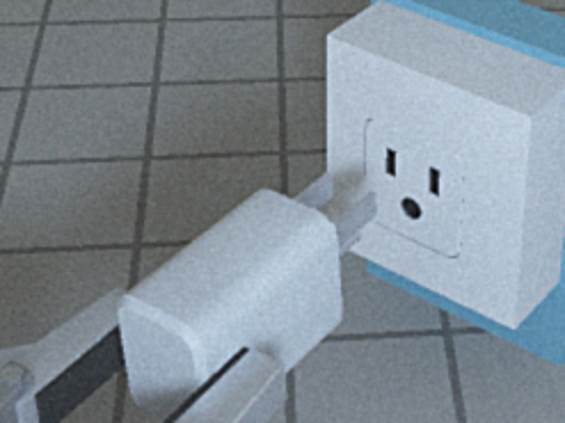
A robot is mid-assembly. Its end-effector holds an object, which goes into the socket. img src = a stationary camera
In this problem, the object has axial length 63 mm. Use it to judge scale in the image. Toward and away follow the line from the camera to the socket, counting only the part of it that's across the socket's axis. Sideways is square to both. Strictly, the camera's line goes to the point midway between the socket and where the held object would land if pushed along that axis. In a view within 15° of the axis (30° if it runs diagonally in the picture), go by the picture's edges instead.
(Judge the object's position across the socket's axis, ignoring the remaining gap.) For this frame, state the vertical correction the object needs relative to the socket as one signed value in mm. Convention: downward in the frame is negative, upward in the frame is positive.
-5.0 mm
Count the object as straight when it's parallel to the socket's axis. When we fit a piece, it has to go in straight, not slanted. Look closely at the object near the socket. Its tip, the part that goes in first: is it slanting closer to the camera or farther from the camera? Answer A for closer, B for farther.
A
